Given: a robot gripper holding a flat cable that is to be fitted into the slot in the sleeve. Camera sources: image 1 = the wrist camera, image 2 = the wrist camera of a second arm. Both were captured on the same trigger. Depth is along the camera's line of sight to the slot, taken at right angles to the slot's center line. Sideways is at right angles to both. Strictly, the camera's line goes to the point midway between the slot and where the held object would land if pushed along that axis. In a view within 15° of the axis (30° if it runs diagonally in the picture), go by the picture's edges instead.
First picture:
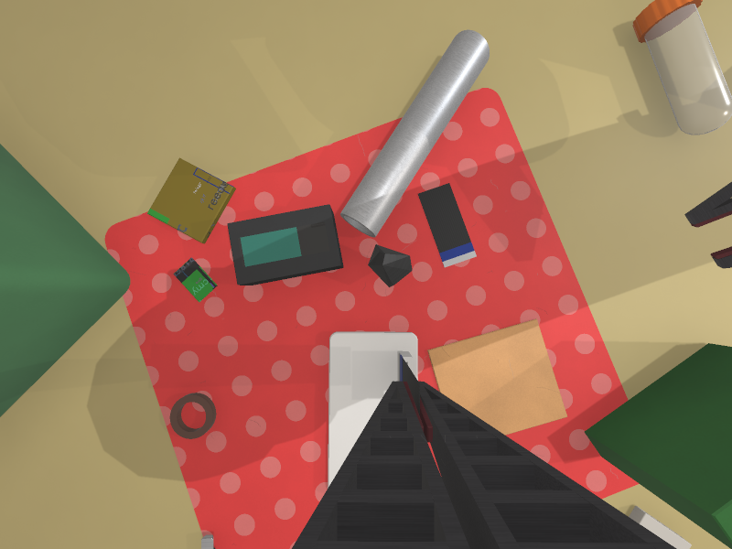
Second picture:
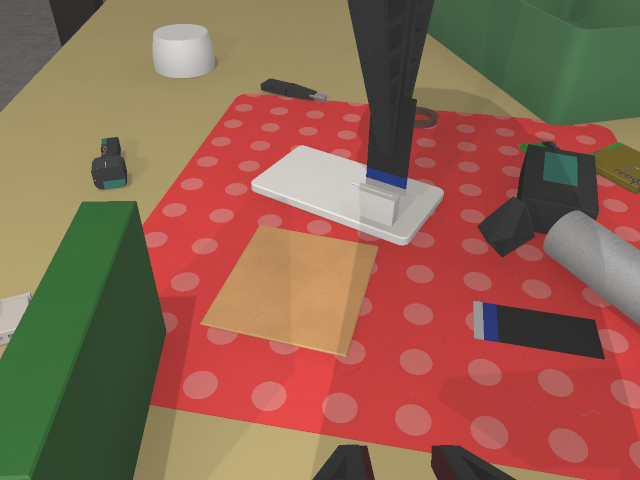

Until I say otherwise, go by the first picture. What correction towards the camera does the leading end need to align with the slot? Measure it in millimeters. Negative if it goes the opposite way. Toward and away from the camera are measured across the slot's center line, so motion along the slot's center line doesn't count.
-7
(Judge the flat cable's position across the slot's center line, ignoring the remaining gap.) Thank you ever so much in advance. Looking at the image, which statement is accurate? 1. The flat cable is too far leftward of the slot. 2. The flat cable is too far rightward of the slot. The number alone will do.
1
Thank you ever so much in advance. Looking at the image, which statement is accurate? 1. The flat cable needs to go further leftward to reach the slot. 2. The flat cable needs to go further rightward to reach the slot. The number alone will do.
2
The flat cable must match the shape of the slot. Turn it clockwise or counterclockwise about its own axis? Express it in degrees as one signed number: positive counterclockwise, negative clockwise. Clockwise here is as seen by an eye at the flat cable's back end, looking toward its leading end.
0
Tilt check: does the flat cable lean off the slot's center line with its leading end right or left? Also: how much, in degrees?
left, 1°
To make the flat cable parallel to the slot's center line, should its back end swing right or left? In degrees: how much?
left, 1°
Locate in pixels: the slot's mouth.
[406, 382]
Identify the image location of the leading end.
[399, 372]
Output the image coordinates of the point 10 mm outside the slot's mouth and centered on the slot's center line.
[409, 388]
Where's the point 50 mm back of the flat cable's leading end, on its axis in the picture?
[418, 411]
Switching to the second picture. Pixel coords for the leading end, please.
[385, 189]
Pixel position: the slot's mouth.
[372, 190]
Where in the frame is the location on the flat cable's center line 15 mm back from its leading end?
[387, 164]
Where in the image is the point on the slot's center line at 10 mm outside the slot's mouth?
[373, 173]
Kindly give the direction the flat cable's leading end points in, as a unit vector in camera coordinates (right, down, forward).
[0.00, 0.77, 0.64]
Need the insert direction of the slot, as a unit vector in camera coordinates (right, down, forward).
[-0.02, 0.79, 0.62]
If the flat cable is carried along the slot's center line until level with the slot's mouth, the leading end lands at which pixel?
[385, 189]
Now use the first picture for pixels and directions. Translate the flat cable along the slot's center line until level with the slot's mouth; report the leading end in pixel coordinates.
[399, 372]
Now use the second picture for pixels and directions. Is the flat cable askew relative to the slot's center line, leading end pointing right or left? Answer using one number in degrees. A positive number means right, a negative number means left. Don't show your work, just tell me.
1
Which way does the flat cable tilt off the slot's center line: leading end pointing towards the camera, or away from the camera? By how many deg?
away, 1°
